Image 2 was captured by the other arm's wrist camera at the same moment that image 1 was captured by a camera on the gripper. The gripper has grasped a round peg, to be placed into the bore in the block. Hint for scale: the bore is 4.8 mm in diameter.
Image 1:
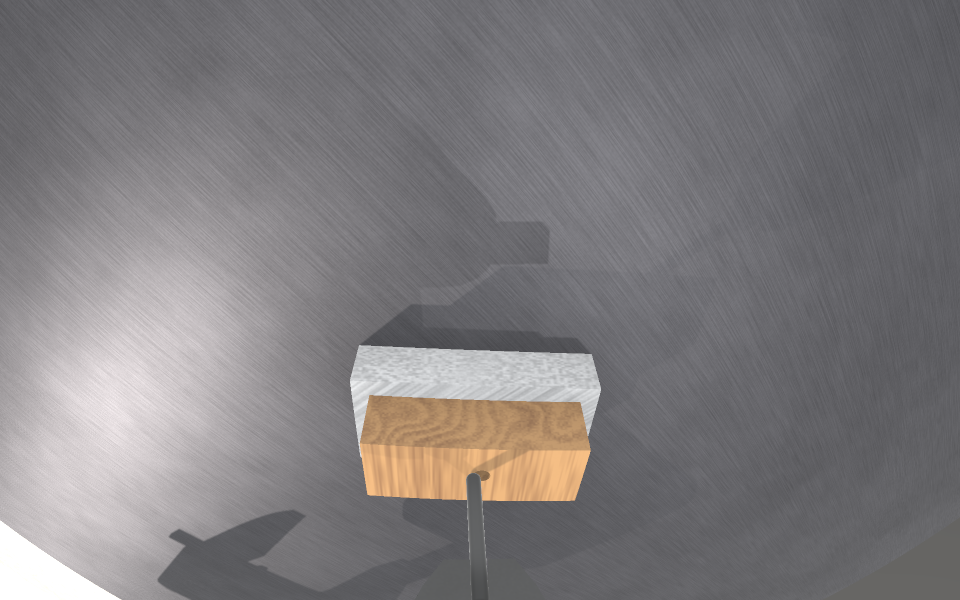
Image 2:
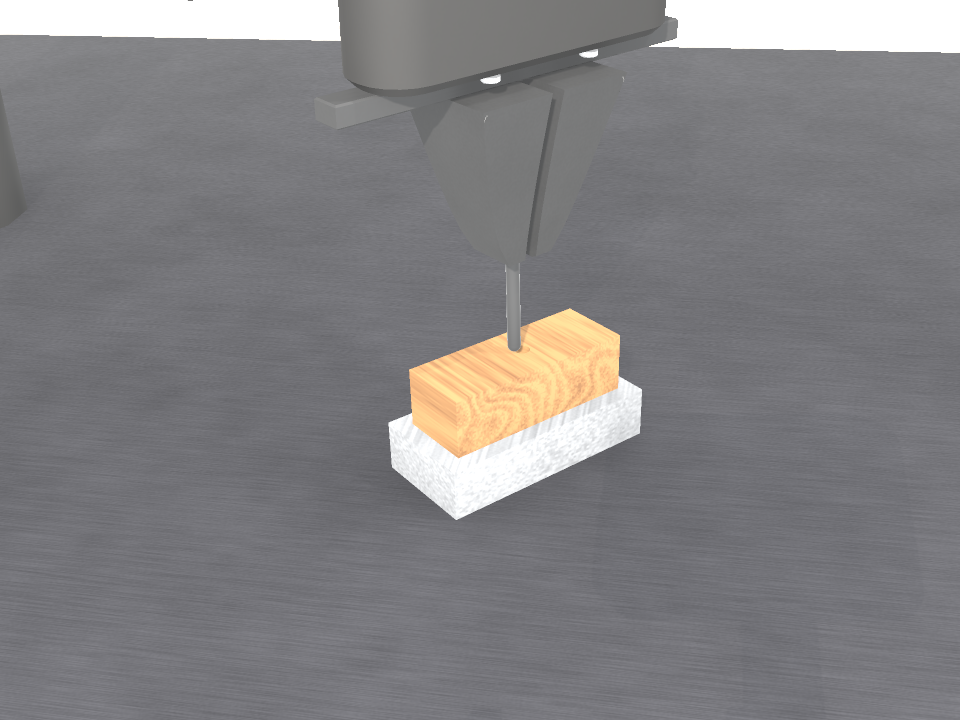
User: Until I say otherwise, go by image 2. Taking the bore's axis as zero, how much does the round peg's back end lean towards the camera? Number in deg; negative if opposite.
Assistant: -4

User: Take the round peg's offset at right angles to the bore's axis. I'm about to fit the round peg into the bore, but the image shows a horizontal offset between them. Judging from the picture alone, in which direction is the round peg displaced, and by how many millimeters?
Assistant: Left, 2.3 mm.

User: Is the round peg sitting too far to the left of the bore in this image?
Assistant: Yes

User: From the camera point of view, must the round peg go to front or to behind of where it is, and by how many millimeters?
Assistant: To behind, 0.9 mm

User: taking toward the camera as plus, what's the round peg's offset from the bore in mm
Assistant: +0.9 mm
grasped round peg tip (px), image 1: (473,474)
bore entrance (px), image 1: (481,475)
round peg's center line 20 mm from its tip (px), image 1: (476,533)
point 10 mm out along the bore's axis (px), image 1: (482,505)
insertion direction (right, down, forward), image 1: [-0.01, -0.56, 0.83]
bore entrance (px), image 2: (521,349)
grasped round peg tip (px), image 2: (514,350)
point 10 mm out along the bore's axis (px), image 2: (521,319)
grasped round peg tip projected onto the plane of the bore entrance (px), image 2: (514,351)
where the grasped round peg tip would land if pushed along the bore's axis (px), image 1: (473,474)
